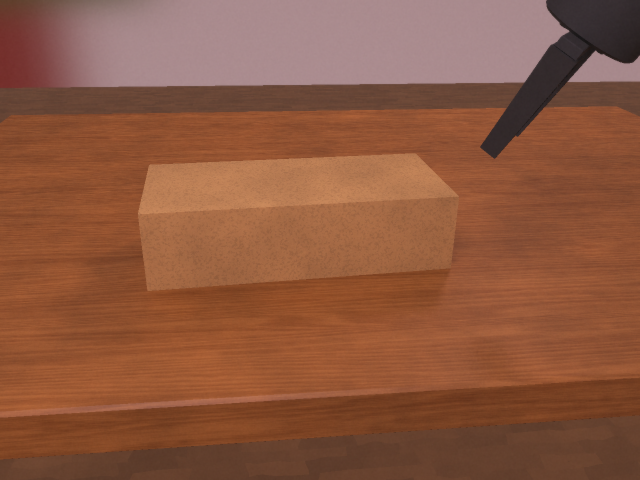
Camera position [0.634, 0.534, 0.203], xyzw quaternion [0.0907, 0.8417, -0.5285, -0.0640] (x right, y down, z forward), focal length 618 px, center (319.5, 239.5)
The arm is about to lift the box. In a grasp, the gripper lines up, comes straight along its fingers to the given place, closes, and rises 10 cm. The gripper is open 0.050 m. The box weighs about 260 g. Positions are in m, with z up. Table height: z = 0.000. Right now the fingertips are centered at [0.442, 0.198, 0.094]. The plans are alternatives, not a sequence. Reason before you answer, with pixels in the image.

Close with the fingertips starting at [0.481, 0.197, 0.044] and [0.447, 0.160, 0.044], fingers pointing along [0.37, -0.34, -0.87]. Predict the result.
Open fingertips: [433, 219] and [459, 195]
Their height above the table: 0.044 m
Way in: clear.
The fingers overlap it by 0.012 m from their tips.
They meet a corner or a slope.
That's too steep for friction to hold.
Answer: It slips out as the fingers close.

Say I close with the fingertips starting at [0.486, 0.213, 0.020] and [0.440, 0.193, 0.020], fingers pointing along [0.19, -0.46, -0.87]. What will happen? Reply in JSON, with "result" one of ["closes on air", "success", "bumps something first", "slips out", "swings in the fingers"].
Open fingertips: [432, 264] and [485, 245]
Their height above the table: 0.020 m
Way in: clear.
Between the pads: nothing. They close 0.012 m to the side of it.
Answer: {"result": "closes on air"}
